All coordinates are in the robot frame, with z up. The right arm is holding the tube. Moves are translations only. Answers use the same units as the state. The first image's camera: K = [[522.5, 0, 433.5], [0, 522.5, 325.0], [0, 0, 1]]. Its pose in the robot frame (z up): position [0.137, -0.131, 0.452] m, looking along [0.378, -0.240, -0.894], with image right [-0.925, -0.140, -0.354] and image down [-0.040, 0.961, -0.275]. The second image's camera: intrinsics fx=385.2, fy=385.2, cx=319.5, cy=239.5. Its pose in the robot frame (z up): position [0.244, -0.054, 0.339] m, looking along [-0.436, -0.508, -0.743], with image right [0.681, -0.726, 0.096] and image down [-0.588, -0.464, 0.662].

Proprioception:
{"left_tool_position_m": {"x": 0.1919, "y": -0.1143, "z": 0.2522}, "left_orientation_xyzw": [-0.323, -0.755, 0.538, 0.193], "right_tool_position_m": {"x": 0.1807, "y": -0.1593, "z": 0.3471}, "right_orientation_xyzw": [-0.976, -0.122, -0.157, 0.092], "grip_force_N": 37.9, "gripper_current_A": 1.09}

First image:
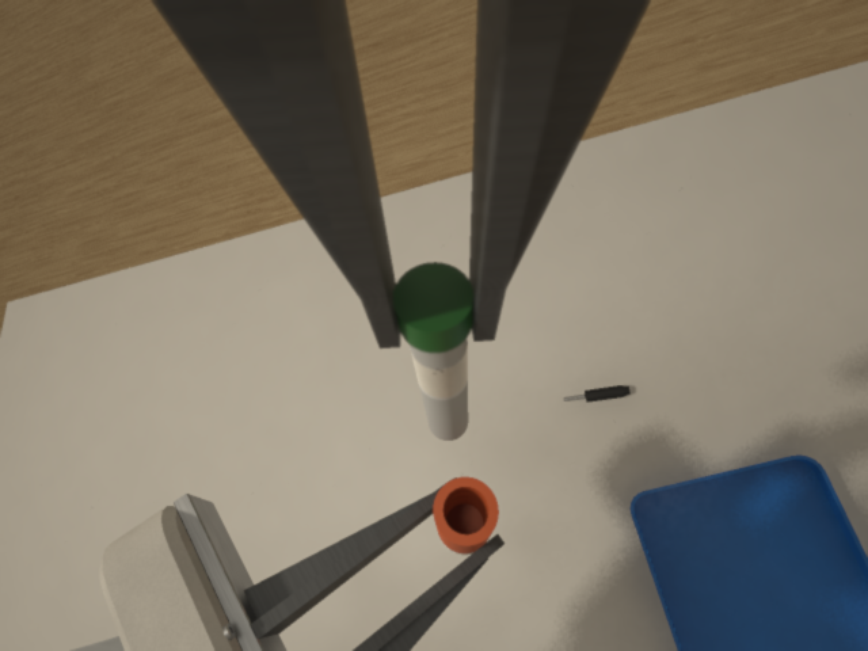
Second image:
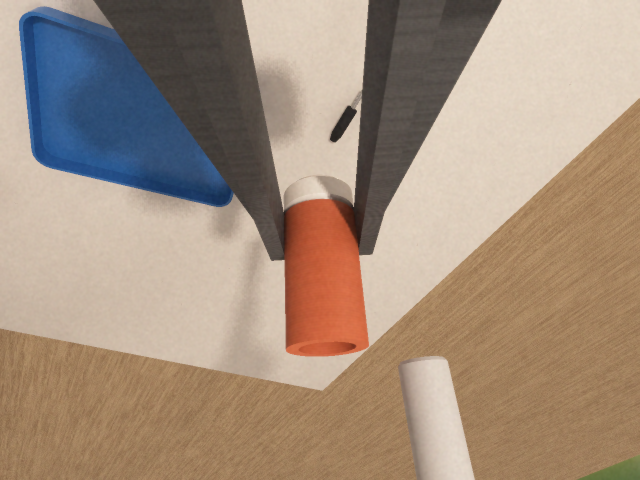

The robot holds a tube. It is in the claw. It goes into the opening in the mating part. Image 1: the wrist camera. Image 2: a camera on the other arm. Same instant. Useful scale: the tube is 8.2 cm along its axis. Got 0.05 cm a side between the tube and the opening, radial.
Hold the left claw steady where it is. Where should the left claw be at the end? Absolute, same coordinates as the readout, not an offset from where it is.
{"x": 0.1919, "y": -0.1143, "z": 0.2522}
